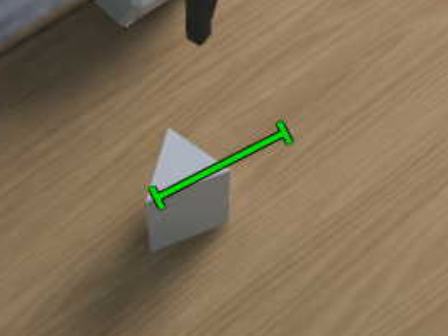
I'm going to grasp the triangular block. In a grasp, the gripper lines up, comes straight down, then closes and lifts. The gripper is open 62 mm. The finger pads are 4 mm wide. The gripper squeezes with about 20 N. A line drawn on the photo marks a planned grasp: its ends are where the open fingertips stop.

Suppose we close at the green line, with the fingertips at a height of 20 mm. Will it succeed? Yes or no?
No
